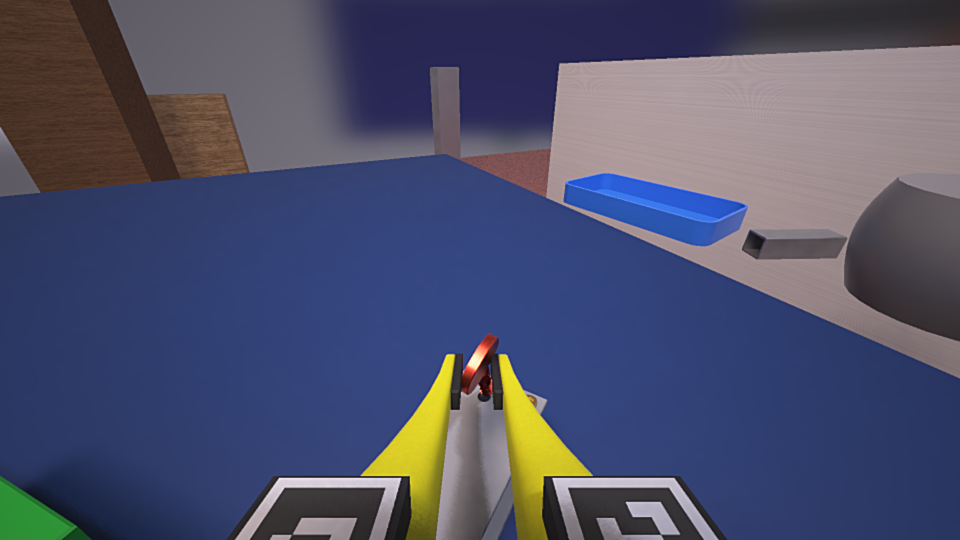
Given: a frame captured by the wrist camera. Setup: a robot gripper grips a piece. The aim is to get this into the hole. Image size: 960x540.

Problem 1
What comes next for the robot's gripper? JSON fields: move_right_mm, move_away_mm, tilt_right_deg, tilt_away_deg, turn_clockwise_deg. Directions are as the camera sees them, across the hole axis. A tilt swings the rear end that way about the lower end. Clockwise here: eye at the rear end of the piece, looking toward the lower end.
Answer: {"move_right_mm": -1.1, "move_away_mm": -1.7, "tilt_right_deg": 3, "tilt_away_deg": 31, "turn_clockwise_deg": 0}

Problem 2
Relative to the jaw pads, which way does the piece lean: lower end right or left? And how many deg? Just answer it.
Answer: Right, 4 deg

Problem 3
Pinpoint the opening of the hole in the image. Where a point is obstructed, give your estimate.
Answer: (484,396)

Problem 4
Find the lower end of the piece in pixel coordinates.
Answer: (486,390)

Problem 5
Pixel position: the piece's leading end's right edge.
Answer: (493,390)

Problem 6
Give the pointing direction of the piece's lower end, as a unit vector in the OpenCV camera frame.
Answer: [0.08, 0.49, 0.87]

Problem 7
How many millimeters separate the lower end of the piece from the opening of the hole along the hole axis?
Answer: 1.5 mm

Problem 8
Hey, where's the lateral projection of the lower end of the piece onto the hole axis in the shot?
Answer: (484,393)

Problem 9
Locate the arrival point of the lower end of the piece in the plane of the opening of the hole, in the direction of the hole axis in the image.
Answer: (486,393)
